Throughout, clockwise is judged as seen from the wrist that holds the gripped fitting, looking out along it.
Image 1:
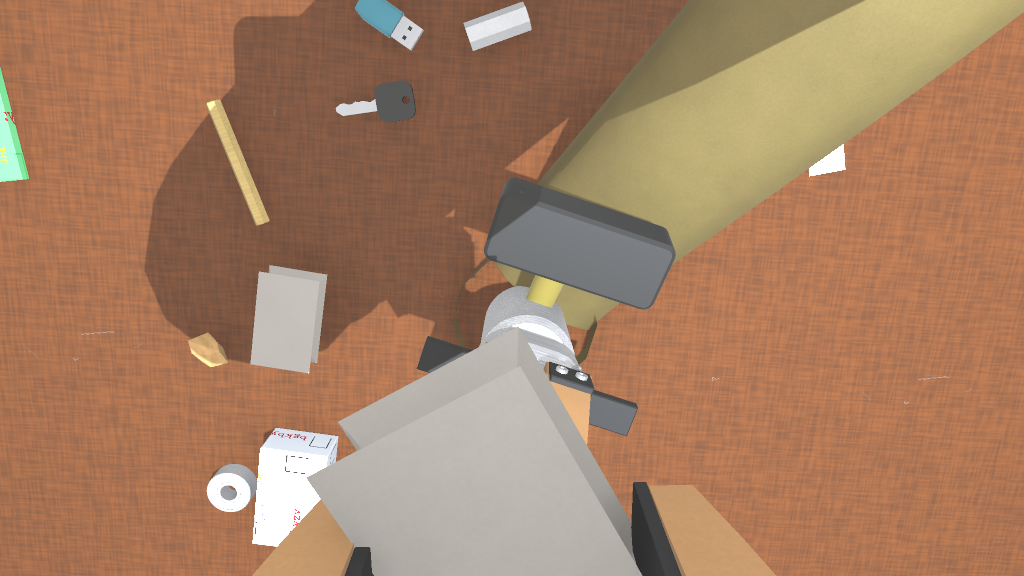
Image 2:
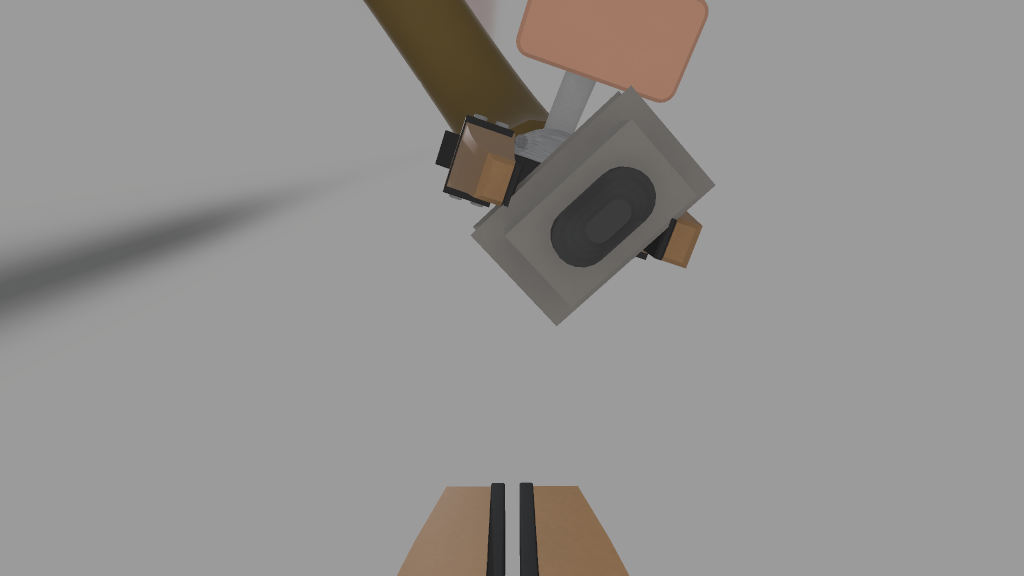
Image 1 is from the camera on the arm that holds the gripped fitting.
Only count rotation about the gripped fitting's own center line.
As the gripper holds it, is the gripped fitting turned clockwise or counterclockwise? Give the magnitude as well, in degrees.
Counterclockwise, 29°
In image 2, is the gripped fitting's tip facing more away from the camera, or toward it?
Toward
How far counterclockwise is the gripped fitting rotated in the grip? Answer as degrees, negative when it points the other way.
29
